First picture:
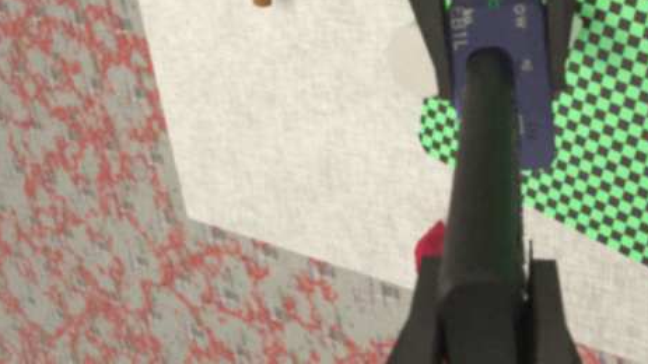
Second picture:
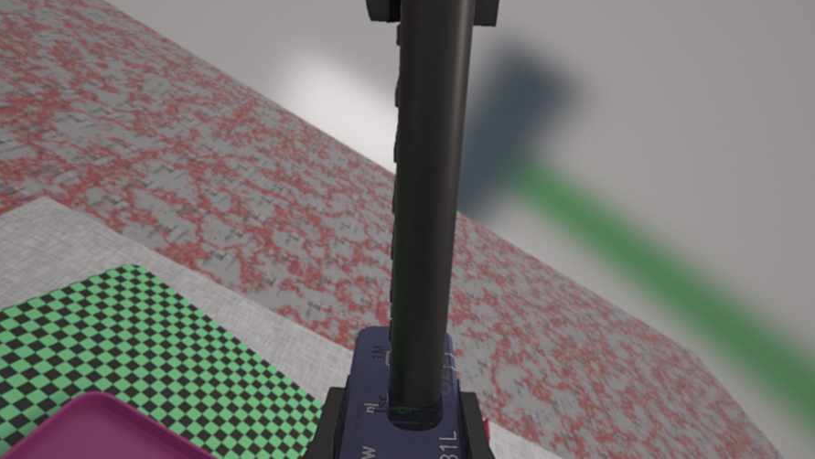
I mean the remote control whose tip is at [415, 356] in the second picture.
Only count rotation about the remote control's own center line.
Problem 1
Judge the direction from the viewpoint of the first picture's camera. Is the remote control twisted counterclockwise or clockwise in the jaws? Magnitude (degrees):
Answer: 7° counterclockwise
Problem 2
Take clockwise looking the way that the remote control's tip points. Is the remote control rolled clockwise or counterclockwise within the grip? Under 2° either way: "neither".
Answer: Counterclockwise
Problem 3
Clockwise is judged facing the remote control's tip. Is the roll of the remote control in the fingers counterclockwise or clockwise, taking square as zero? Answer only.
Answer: Clockwise
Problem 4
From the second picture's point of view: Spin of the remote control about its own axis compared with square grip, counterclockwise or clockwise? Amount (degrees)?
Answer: 7° counterclockwise
